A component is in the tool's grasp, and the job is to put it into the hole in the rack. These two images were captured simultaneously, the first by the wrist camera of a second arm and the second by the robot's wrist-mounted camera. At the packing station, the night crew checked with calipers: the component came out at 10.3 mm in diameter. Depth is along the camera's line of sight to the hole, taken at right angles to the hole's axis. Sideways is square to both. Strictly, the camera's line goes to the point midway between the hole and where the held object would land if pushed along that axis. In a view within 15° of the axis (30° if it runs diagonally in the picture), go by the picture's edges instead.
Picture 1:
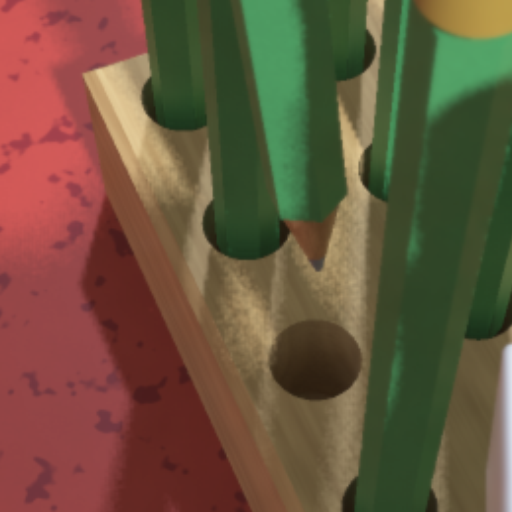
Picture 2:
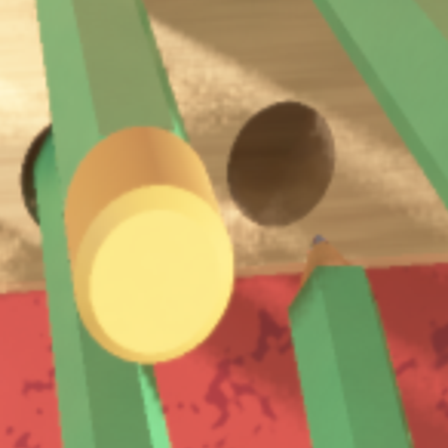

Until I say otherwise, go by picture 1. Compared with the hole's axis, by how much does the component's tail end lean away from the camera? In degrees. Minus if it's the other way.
+1
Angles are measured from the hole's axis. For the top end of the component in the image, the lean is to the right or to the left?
left
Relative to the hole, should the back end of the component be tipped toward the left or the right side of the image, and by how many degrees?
Toward the right side, 6 degrees
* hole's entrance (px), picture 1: (315, 359)
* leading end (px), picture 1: (318, 268)
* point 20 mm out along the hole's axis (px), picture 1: (317, 284)
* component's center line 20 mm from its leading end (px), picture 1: (304, 171)
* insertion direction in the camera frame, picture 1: [-0.03, 0.37, 0.93]
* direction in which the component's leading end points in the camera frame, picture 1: [0.08, 0.38, 0.92]
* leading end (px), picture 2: (317, 239)
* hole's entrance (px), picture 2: (281, 166)
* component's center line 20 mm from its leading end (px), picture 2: (336, 325)
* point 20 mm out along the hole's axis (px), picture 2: (305, 221)
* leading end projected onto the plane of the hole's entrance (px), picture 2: (285, 168)
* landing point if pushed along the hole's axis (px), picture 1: (315, 363)
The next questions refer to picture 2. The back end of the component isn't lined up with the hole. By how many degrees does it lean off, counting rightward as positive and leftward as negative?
-5°
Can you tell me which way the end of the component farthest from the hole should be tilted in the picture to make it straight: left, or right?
Right
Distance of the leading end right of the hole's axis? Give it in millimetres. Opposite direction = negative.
+0.4
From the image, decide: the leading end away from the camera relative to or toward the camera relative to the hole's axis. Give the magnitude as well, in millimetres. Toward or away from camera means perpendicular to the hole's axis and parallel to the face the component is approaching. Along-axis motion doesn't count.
away, 0.6 mm
